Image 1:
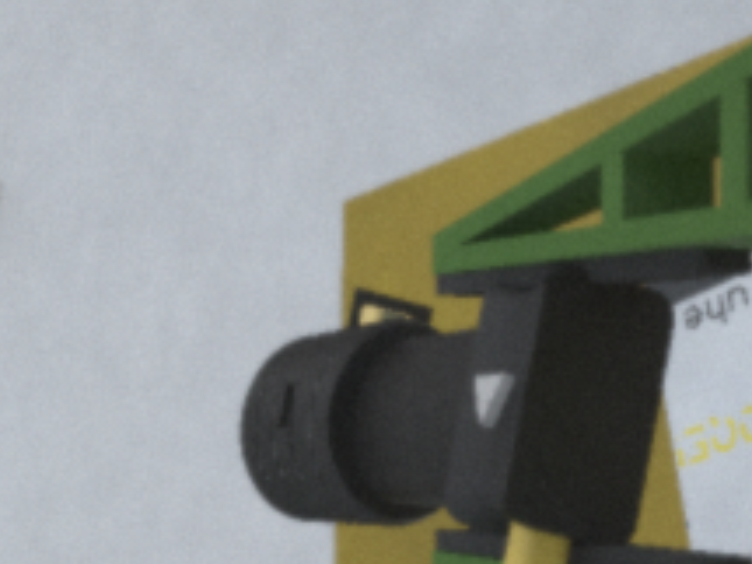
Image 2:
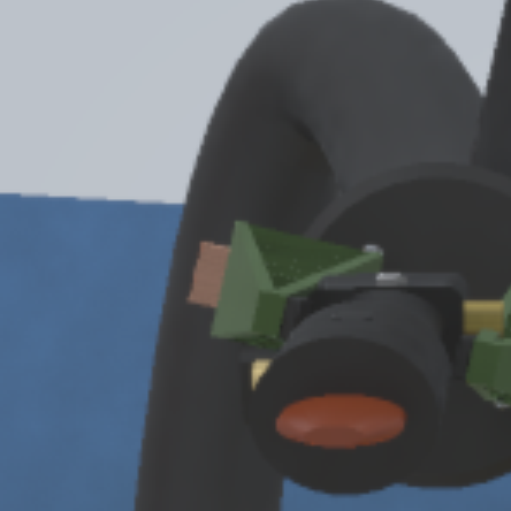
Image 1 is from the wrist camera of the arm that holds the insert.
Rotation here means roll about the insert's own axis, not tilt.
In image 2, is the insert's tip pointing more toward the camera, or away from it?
toward
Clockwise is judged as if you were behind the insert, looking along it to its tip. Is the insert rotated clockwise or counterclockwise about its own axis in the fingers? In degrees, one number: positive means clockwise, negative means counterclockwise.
13
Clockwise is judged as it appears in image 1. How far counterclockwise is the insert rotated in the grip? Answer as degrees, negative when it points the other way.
-13
